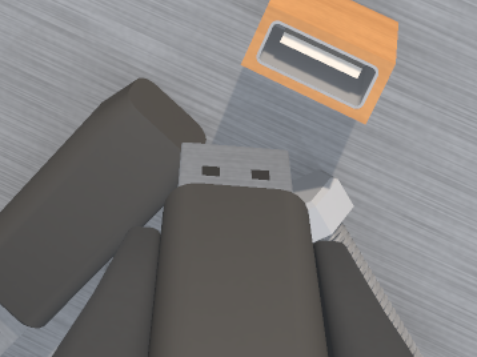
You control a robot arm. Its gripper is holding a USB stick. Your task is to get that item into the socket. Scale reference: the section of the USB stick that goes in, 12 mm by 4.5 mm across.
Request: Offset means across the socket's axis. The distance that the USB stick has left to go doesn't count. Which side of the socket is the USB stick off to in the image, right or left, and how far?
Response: Left, 5.2 mm
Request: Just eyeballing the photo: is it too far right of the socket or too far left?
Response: It's too far left.
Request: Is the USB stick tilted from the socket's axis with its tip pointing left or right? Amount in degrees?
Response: Left, 12°
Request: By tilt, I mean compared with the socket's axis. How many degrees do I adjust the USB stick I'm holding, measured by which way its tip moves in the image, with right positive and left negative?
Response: 12°
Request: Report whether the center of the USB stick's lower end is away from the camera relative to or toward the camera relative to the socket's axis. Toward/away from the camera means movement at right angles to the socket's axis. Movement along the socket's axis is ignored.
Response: Away
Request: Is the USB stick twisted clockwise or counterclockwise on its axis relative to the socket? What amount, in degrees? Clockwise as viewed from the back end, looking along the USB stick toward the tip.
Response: Counterclockwise, 17°
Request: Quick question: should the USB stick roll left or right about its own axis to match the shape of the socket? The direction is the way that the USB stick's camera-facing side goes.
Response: Right
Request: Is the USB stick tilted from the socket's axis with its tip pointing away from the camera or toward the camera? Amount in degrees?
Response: Toward, 1°
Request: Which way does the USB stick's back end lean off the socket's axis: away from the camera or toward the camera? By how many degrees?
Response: Away, 1°
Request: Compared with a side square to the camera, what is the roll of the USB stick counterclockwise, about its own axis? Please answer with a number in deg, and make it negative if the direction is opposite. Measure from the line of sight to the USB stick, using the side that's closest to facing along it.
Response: -6
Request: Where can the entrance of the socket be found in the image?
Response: (316, 64)
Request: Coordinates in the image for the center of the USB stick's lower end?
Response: (233, 162)
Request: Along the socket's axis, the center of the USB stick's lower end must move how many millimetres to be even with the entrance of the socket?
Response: 3.8 mm
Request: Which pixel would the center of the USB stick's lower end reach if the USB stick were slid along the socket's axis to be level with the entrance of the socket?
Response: (239, 147)
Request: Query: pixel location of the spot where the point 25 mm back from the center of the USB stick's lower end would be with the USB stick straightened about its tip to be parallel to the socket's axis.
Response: (181, 293)
